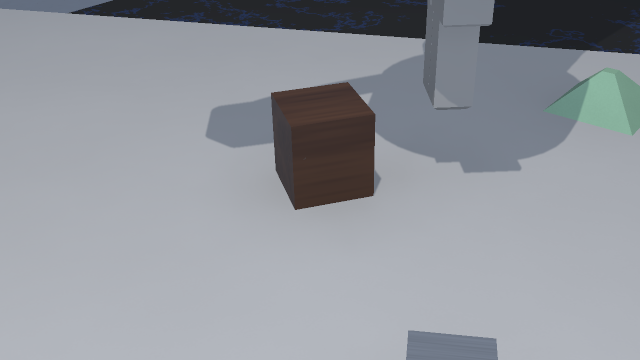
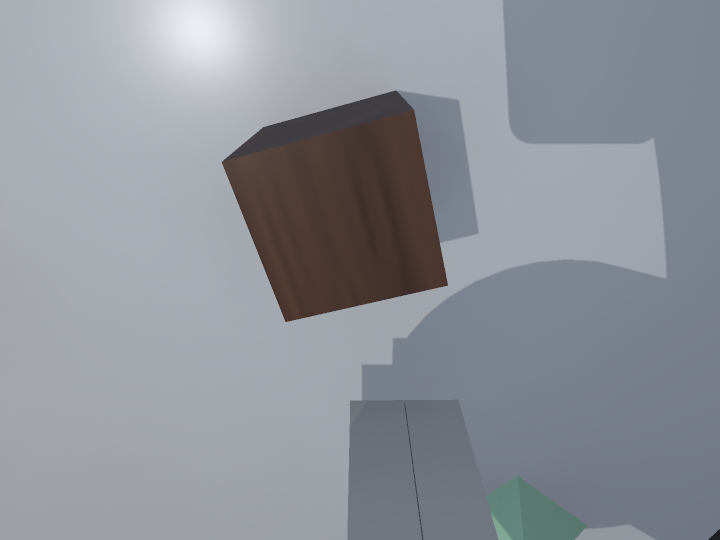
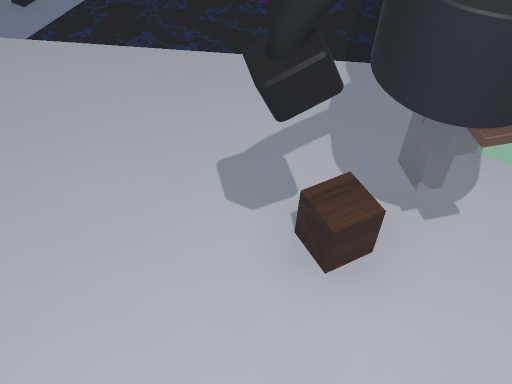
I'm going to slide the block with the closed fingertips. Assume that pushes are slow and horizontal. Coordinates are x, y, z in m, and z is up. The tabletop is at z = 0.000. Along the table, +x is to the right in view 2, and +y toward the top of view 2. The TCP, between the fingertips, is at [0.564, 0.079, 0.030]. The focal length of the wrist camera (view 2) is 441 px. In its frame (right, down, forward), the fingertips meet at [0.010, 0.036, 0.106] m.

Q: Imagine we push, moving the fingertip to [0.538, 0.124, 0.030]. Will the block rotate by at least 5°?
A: Yes

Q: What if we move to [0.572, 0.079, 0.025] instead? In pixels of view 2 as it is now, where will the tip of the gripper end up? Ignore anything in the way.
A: [434, 405]

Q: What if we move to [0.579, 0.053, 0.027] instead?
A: [453, 481]
